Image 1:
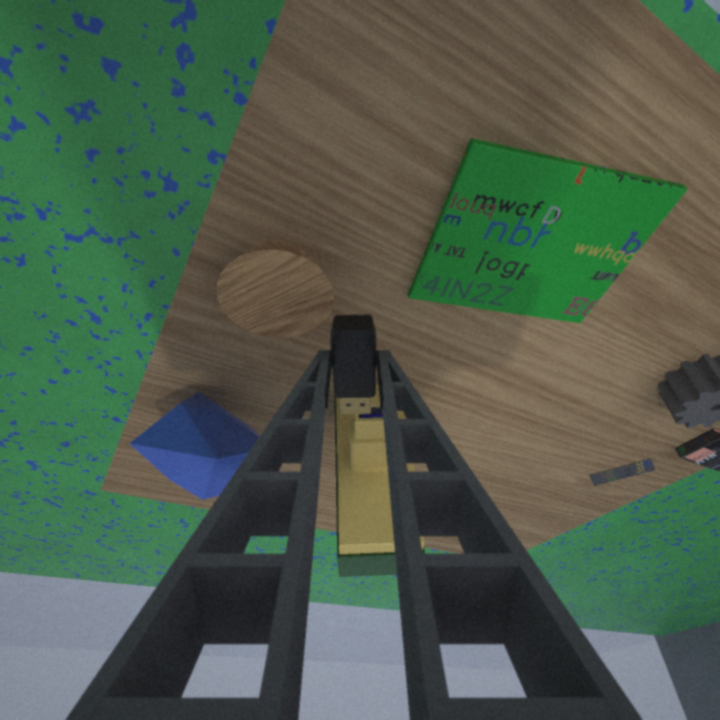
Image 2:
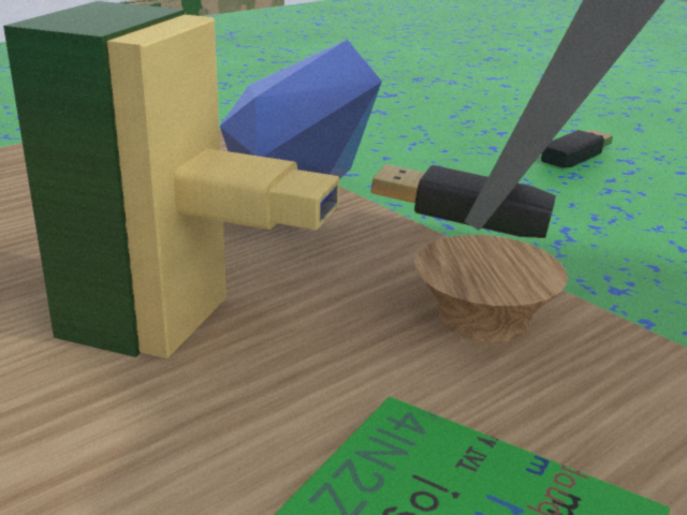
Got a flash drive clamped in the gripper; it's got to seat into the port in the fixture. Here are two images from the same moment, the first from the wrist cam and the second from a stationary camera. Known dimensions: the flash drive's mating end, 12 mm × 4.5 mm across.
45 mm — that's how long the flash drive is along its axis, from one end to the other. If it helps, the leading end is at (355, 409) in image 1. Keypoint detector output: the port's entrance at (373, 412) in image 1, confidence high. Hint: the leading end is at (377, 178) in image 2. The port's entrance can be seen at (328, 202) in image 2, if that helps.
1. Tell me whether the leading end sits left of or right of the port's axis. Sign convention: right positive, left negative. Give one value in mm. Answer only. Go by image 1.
-7.4
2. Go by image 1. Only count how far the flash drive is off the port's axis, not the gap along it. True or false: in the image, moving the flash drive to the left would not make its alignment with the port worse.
False
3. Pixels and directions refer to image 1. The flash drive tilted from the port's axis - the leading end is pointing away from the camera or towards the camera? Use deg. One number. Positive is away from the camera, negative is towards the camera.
-4.2
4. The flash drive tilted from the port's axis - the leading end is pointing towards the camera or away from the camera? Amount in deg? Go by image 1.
4.2° towards
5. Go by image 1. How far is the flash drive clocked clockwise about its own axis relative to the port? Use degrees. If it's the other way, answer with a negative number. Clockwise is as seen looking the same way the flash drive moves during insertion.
+2.3
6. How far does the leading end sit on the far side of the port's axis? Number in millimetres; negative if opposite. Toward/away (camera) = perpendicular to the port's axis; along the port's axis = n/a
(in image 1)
-6.1
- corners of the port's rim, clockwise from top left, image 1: (358, 408), (388, 407), (389, 417), (359, 418)
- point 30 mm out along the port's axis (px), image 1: (375, 366)
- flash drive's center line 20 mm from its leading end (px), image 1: (354, 374)
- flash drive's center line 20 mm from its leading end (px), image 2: (452, 194)
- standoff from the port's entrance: 10.6 mm
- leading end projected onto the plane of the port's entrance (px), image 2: (339, 172)
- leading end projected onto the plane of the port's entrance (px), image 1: (355, 424)
